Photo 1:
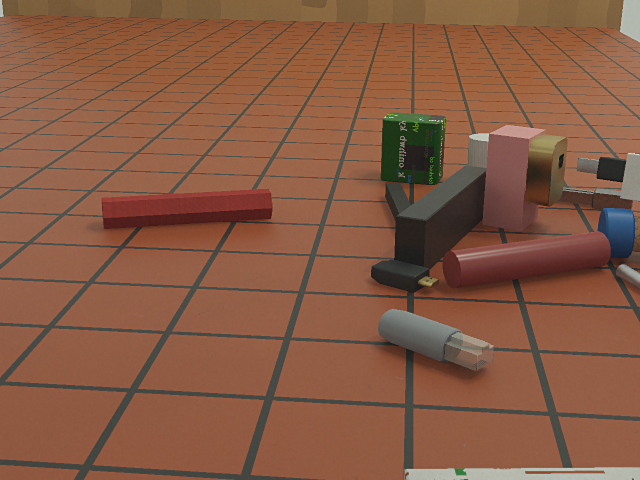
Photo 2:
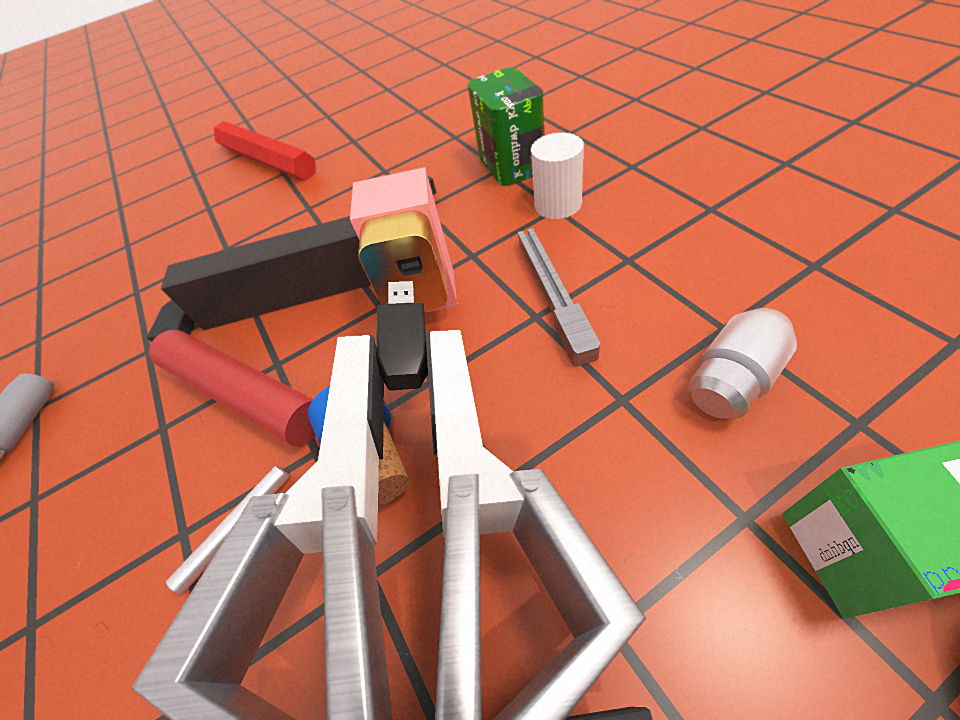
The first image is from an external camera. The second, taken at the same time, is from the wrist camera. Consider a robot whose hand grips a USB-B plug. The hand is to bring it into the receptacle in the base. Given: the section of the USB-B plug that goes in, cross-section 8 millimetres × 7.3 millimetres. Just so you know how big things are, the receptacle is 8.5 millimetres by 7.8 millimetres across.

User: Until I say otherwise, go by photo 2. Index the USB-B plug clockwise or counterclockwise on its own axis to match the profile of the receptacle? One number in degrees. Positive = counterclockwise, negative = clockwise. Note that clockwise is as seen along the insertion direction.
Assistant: 12
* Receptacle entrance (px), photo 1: [561, 161]
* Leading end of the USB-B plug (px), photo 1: [578, 164]
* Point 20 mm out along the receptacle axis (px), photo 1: [596, 166]
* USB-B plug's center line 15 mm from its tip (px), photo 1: [606, 168]
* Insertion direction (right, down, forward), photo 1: [-0.86, -0.18, 0.48]
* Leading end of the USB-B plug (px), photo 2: [401, 289]
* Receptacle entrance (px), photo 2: [410, 266]
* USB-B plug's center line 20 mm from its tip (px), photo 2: [402, 333]
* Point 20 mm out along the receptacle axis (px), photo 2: [412, 307]
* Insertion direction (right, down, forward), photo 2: [-0.12, -0.80, 0.59]
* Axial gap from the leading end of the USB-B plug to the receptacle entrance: 10.9 mm
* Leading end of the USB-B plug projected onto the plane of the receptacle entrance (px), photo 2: [401, 267]
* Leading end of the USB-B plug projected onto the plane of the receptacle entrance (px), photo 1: [559, 161]
